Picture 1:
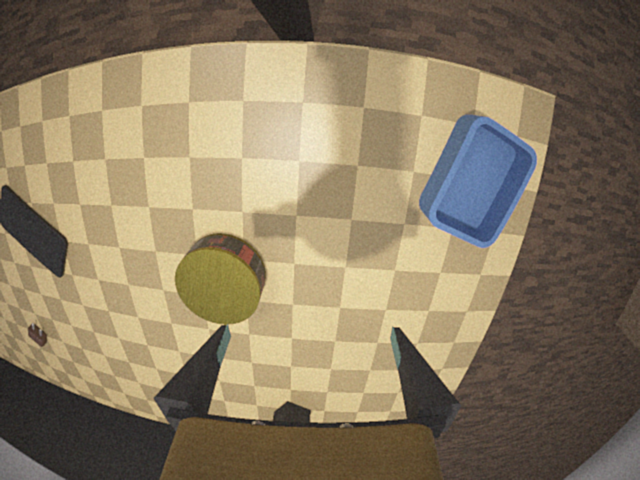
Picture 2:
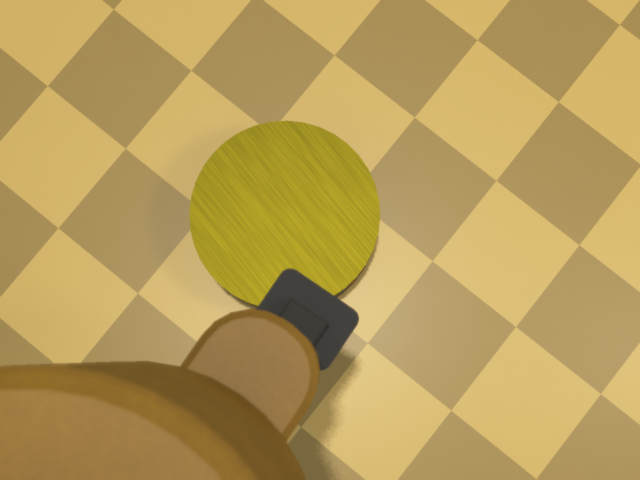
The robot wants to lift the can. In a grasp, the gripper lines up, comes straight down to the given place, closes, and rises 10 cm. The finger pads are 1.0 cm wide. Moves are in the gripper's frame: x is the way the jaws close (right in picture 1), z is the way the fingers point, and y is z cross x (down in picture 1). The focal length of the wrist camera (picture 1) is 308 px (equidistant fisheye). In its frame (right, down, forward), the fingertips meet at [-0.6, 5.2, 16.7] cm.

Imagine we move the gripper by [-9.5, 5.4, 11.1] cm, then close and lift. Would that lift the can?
Yes

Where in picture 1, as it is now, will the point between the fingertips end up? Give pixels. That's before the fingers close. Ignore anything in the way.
[220, 294]

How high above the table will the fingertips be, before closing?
2.1 cm

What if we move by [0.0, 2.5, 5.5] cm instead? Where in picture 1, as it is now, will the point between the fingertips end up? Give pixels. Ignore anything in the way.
[313, 308]

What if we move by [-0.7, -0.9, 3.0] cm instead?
[300, 290]

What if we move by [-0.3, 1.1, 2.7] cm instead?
[306, 317]

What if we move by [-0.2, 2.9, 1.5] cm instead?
[307, 349]
